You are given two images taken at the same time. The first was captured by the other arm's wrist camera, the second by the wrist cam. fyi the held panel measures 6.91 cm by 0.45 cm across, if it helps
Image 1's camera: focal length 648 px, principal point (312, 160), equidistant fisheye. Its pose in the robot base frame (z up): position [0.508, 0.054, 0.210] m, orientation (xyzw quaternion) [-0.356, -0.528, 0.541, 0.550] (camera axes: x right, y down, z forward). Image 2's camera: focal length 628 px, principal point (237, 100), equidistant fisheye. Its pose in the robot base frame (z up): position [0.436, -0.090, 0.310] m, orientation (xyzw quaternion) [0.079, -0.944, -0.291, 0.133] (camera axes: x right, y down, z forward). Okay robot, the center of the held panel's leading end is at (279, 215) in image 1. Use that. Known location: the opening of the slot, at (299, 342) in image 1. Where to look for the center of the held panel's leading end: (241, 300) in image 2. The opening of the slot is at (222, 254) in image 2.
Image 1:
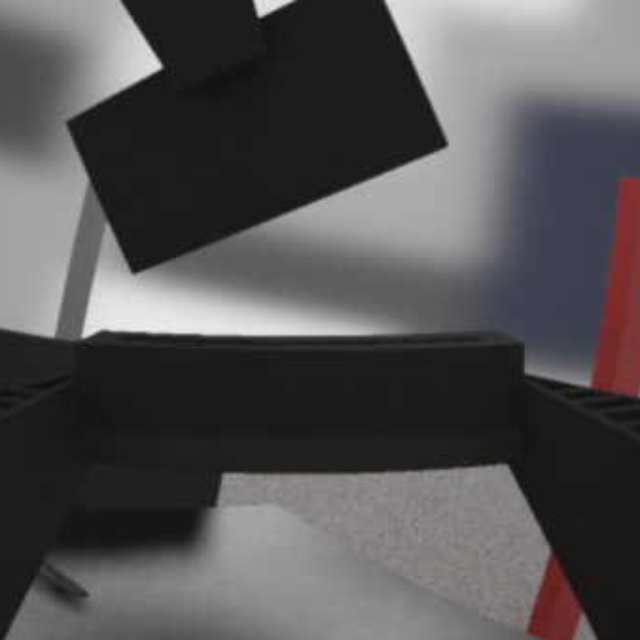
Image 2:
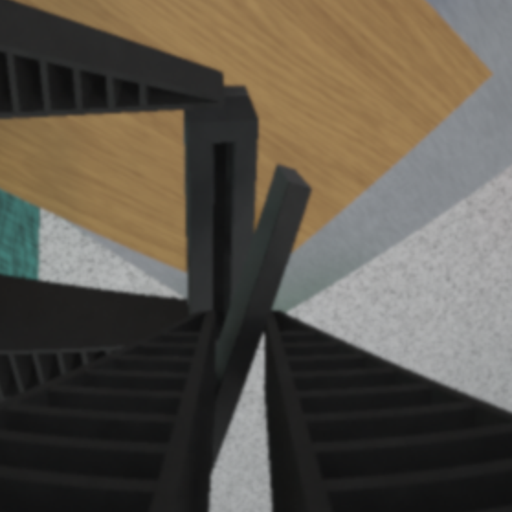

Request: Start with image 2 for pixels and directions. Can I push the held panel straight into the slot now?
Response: Not yet. Tilt the held panel's back end 4° right and 25° to the far side, pivoting on its leading end. Turn it 18° counterclockwise, as seen from its back end. Shift the held panel 3 mm left and 4 mm to the far side. Then push it straight in.
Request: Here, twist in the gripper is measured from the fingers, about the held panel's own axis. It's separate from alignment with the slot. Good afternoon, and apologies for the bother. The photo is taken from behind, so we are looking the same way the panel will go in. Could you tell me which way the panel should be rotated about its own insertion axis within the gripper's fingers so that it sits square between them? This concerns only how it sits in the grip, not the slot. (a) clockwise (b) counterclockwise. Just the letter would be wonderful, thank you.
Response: b
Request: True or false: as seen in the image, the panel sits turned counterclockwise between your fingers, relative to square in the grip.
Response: False
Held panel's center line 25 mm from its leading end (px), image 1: (225, 95)
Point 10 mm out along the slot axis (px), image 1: (299, 289)
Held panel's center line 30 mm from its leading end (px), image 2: (242, 346)
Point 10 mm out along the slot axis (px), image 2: (226, 277)
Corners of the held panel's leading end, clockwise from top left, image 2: (276, 163), (295, 169), (209, 421), (192, 416)
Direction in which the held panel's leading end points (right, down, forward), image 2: [0.00, 0.01, 1.00]
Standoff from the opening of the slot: 24 mm
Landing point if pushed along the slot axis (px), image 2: (229, 242)
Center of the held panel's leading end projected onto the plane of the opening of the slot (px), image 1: (278, 340)
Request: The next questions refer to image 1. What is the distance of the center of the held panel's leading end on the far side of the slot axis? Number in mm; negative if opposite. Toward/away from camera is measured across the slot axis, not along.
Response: 2
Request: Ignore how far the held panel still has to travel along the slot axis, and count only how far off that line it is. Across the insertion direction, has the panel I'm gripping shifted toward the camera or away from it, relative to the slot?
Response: It has shifted away from the camera.
